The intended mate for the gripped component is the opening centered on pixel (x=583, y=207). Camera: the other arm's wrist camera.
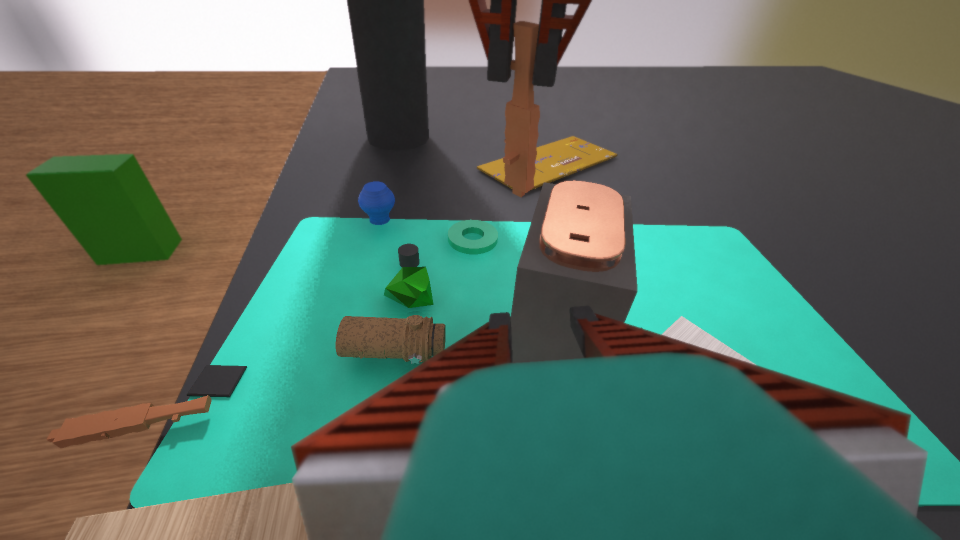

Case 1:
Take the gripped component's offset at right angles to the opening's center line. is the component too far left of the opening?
yes
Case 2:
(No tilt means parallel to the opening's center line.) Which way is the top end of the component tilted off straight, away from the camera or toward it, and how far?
Toward the camera, 8 degrees
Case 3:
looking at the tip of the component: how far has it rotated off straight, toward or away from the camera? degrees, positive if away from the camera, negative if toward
+8°
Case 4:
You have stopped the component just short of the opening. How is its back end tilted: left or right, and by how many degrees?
Left, 3°
